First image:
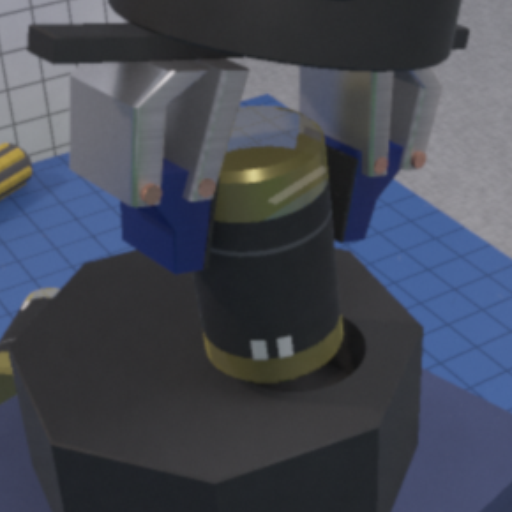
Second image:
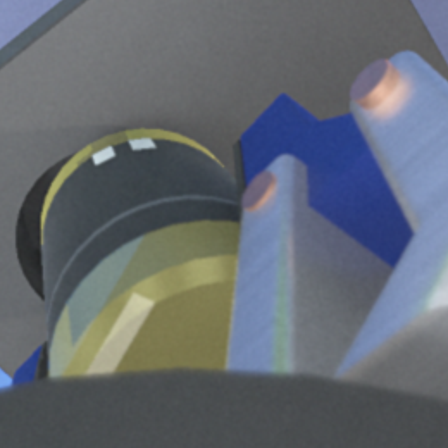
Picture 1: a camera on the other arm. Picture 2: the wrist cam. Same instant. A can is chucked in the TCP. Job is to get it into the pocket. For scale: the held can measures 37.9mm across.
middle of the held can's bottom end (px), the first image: x=275, y=343
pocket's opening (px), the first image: x=296, y=347
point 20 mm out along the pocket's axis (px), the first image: x=294, y=288
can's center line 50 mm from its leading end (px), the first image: x=253, y=186
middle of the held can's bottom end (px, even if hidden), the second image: x=141, y=222
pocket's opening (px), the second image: x=116, y=239
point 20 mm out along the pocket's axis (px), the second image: x=121, y=284
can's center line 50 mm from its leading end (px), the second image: x=197, y=354
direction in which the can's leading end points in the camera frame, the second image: [-0.21, -0.33, 0.92]
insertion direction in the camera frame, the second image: [-0.14, -0.36, 0.92]
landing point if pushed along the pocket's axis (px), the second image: x=139, y=214
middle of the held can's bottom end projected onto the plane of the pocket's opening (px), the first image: x=275, y=356
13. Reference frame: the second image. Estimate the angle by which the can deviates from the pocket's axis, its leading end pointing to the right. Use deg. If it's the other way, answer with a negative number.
-4
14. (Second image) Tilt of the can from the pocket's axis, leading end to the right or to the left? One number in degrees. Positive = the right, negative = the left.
-4
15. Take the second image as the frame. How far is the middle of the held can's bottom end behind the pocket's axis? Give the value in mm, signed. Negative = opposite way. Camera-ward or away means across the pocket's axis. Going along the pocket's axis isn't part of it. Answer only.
-4.7
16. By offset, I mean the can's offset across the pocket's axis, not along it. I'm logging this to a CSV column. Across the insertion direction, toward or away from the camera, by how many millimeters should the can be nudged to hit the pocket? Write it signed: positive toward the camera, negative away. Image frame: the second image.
-4.7
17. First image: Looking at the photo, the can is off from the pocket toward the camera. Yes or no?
Yes
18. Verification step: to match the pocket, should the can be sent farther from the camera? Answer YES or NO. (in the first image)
YES
